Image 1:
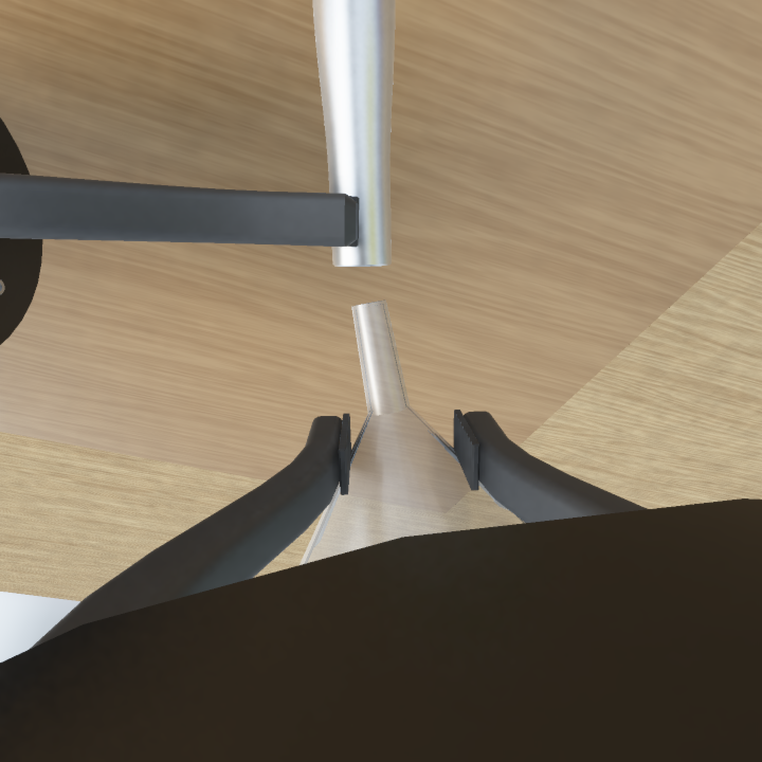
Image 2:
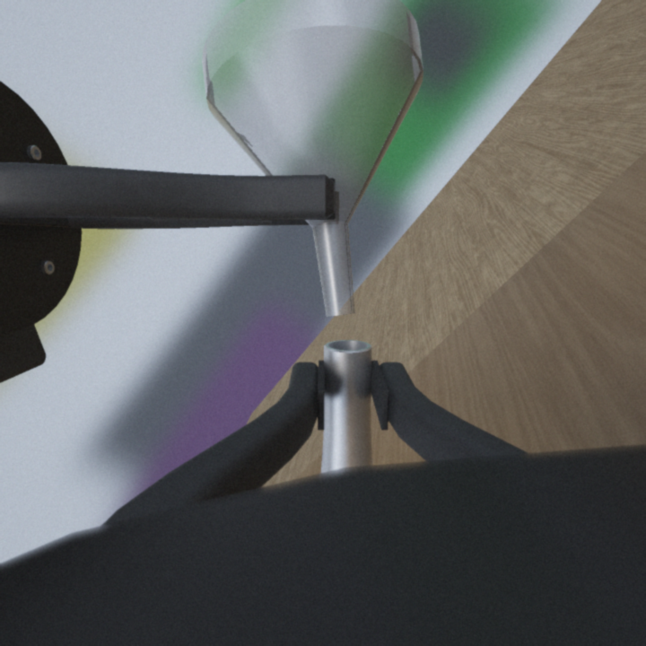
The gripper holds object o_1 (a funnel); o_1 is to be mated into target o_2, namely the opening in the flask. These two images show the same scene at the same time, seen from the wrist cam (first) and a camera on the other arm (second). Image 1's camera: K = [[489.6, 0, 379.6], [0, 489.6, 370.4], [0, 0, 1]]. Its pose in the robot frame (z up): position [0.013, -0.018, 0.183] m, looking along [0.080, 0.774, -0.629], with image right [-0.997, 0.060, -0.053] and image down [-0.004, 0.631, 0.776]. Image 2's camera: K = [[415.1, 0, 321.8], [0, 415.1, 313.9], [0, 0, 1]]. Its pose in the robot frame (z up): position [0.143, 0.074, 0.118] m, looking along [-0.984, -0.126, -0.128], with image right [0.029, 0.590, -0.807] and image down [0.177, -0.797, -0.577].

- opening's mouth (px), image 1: (362, 265)
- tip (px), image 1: (368, 303)
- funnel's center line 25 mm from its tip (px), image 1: (388, 405)
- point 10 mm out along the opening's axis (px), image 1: (363, 307)
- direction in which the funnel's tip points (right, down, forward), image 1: [-0.19, -0.97, -0.13]
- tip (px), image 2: (340, 314)
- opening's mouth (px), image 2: (347, 345)
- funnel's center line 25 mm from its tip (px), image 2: (330, 229)
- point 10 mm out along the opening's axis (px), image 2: (348, 311)
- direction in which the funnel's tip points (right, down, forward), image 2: [0.12, 0.99, 0.00]
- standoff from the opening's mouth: 8.7 mm
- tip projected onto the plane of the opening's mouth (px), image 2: (340, 344)
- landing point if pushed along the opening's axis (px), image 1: (367, 265)
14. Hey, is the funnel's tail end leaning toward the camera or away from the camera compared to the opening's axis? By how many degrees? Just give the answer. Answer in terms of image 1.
7° toward
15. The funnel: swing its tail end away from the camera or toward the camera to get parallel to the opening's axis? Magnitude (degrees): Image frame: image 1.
7° away
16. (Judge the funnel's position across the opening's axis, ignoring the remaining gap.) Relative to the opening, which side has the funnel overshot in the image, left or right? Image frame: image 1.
Right
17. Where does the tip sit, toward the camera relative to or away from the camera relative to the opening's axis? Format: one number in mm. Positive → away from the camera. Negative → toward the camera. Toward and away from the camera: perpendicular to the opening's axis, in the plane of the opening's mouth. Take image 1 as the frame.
-2.2
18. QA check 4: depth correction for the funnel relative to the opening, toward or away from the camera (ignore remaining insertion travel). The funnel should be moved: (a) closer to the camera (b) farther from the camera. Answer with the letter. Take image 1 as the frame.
b
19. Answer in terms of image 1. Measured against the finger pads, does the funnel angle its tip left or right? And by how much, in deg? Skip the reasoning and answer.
9° left
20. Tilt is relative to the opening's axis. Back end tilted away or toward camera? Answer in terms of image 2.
away
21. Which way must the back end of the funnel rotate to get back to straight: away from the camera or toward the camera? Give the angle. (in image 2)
Toward the camera, 9°
